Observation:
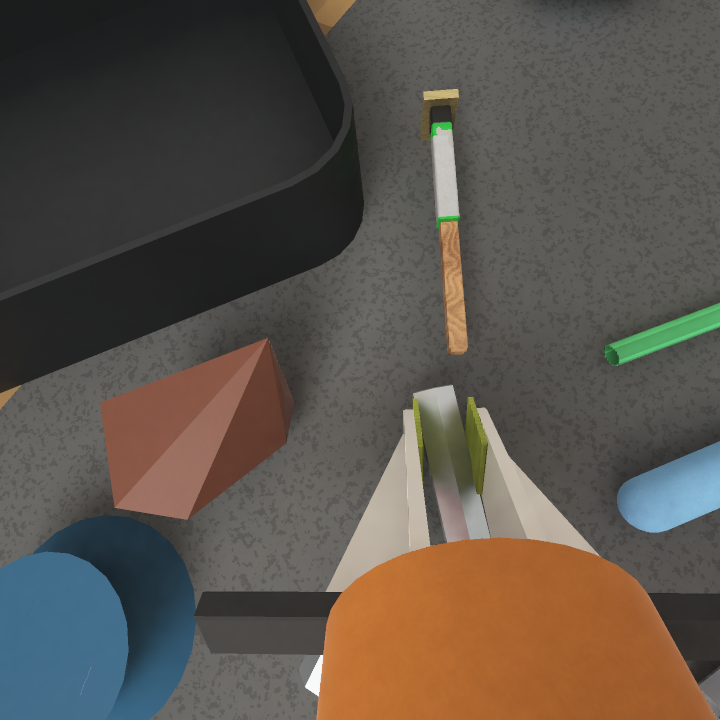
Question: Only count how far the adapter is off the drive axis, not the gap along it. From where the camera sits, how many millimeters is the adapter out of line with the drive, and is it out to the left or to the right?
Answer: 10 mm, to the left
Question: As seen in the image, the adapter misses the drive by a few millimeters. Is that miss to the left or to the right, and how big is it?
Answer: To the left, 10 mm
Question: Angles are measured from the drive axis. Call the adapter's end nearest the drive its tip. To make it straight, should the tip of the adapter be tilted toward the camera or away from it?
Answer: The tip should be tilted 6° away from the camera.
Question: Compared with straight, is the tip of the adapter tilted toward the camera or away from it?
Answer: The tip is tilted 6° toward the camera.
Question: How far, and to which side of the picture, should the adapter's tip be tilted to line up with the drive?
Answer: 10° to the right
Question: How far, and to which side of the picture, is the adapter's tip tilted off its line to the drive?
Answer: 10° to the left
